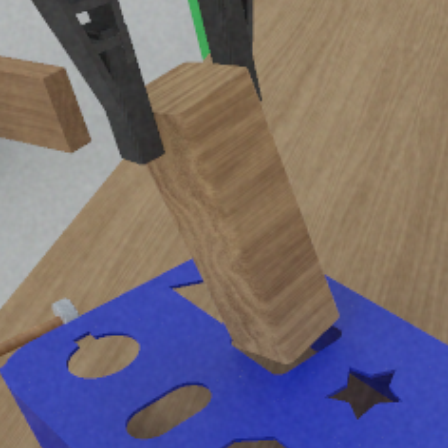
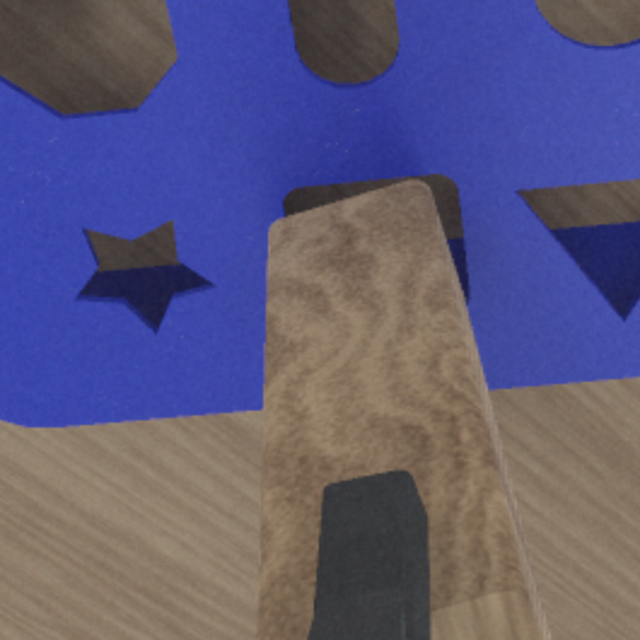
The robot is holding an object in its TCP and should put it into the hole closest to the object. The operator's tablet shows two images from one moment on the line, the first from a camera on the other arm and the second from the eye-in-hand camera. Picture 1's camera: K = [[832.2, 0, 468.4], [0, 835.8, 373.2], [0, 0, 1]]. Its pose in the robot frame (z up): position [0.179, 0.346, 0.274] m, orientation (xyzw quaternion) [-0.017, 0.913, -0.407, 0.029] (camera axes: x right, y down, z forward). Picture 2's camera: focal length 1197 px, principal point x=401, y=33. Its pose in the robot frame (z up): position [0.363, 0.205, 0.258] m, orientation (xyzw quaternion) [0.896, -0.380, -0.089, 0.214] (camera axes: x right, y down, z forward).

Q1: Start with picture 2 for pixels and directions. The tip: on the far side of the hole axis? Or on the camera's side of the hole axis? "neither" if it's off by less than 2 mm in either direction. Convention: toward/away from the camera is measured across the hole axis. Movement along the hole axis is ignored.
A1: neither
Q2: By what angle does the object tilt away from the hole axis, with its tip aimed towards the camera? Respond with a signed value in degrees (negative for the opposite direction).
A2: -7
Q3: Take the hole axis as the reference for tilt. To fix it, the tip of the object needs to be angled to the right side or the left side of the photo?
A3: It needs to be angled to the right side.
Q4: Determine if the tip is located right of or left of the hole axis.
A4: Left
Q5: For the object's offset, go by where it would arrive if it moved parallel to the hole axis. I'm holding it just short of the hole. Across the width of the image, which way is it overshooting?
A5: To the left.
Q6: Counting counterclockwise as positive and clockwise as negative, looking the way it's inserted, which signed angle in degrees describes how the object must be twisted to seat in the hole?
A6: -9°
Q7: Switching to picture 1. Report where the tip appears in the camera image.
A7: x=287, y=329
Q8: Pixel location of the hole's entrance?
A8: x=286, y=337
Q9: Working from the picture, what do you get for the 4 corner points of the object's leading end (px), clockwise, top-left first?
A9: x=231, y=345, x=285, y=296, x=342, y=314, x=289, y=365
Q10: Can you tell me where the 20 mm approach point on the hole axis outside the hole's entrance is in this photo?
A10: x=275, y=292
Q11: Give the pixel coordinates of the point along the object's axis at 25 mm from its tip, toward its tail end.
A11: x=262, y=273
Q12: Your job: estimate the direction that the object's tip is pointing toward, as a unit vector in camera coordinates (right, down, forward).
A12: [0.19, 0.72, 0.66]
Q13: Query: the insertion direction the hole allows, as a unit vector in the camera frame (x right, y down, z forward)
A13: [0.04, 0.74, 0.67]
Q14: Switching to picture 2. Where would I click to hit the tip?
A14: x=368, y=269
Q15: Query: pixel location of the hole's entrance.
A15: x=378, y=252
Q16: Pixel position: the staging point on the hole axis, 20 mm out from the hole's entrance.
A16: x=376, y=326
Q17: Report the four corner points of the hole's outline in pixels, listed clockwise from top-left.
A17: x=279, y=188, x=456, y=171, x=472, y=312, x=305, y=327
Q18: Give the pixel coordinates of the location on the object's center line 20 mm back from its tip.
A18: x=376, y=334
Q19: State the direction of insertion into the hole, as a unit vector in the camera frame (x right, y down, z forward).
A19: [0.00, -0.45, 0.89]
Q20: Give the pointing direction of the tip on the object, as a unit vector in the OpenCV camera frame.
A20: [-0.09, -0.34, 0.94]
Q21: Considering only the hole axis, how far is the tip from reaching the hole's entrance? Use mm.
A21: 4.4 mm
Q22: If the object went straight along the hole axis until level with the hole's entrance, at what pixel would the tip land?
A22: x=369, y=254
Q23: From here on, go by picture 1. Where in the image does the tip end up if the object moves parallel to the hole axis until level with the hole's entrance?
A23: x=289, y=339
